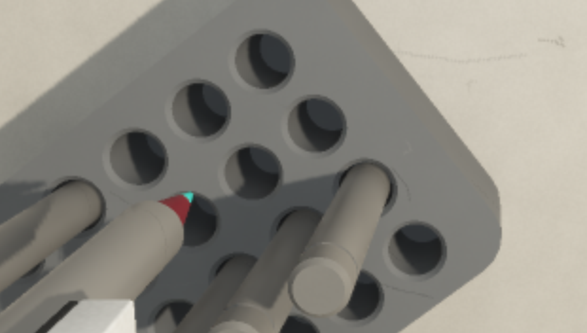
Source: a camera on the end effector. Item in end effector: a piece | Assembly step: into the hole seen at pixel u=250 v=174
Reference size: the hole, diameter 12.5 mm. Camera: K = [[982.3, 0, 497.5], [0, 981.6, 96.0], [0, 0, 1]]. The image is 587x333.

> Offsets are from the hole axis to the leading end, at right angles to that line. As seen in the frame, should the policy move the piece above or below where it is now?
Below
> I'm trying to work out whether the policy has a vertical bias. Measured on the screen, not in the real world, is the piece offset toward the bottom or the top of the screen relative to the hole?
Top
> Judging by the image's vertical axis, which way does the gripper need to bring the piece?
Down
